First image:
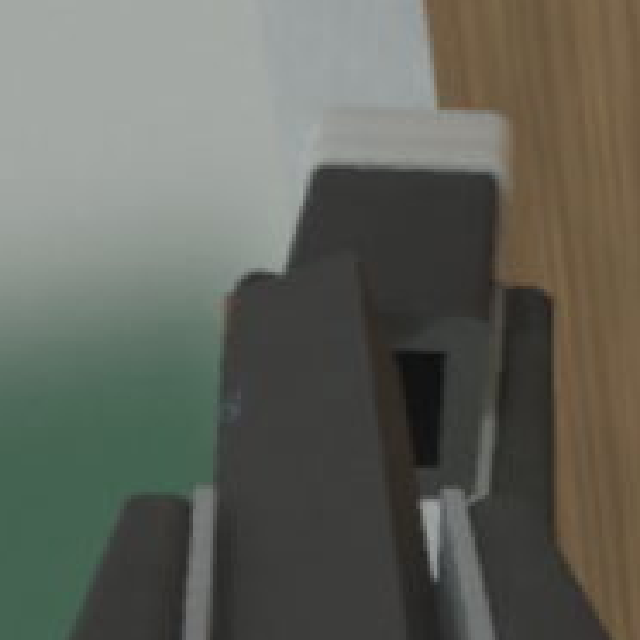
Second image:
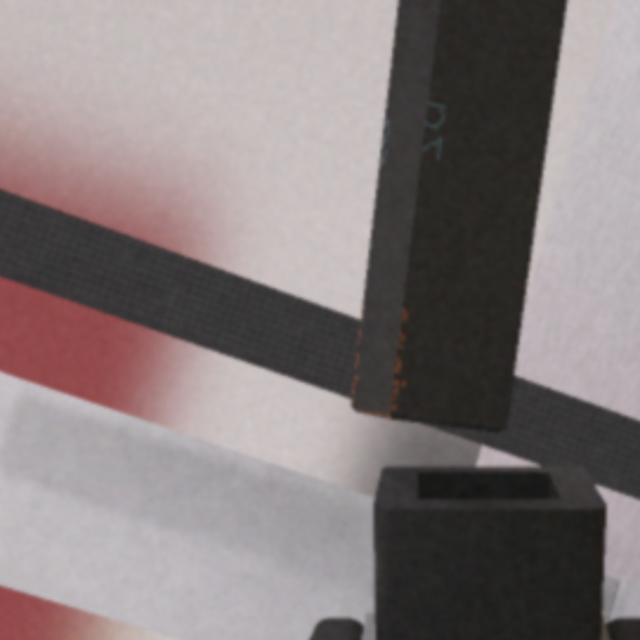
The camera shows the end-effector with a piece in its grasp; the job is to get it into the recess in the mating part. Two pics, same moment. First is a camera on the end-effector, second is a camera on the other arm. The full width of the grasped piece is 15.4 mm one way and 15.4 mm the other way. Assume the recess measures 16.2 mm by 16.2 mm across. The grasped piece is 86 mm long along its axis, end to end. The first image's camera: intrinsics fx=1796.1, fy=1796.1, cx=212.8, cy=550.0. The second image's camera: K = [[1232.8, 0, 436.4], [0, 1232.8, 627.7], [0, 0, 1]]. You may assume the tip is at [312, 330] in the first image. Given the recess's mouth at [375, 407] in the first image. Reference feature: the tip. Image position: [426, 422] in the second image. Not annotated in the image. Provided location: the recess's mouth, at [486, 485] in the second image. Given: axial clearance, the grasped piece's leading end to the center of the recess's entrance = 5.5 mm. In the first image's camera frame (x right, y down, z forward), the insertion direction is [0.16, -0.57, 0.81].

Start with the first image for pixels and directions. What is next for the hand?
Swing the piece's tail end 6 degrees left and 8 degrees away from the camera, pivoting on its tip. Twist it 21 degrees clockwise, as seen from its tail end. Shift the piece 9.0 mm right and 11.6 mm away from the camera. Then slide it straight in.
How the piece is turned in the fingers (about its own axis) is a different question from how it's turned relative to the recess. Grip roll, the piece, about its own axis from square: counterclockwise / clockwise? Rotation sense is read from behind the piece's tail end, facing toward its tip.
counterclockwise
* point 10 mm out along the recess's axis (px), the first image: [368, 450]
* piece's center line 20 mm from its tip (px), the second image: [447, 259]
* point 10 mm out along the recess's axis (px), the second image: [487, 399]
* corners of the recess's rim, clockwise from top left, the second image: [418, 472], [549, 472], [561, 499], [416, 499]
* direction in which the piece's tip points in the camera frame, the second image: [-0.13, 0.97, 0.19]
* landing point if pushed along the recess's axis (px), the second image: [426, 465]
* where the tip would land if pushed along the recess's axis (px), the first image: [317, 308]
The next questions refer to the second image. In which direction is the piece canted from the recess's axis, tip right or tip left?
left
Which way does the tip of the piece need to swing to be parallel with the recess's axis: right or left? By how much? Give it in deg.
7 degrees right
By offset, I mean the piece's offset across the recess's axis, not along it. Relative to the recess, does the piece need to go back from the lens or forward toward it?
Forward toward the lens, 12.7 mm.
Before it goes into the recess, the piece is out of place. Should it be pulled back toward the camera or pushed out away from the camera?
Pulled back
